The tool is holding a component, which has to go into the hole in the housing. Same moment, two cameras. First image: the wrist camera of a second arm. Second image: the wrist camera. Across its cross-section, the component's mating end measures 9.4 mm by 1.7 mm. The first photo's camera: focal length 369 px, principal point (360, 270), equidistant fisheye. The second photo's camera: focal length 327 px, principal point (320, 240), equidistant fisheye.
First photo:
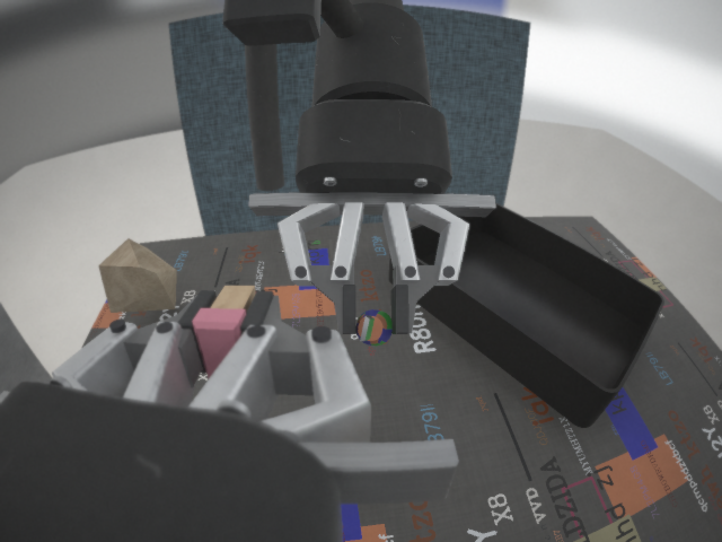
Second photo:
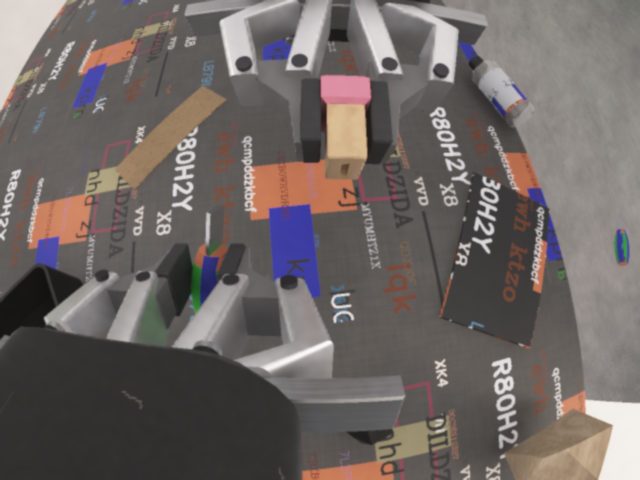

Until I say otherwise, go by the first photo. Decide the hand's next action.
Tilt the component's tail end 17° left and 30° closer to the camera, pivoting on its tip. Roll it 10° clockwise, as seen from its tail end. Move the component 39.5 mm left and 2.7 mm closer to the camera. Then push it straight in.
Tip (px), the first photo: (364, 329)
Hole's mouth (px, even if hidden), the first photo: (243, 309)
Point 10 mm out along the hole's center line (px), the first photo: (251, 294)
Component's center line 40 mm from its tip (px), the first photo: (377, 327)
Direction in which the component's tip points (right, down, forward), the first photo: [-0.15, -0.13, -0.98]
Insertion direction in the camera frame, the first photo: [0.02, 0.43, -0.91]
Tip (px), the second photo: (215, 208)
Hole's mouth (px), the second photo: (344, 169)
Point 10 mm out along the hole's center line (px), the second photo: (344, 206)
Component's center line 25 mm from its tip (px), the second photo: (212, 278)
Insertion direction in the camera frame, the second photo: [0.00, -0.99, 0.12]
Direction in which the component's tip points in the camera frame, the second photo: [0.18, -0.89, -0.43]
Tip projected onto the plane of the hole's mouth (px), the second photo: (216, 184)
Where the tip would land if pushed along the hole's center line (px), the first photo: (365, 343)
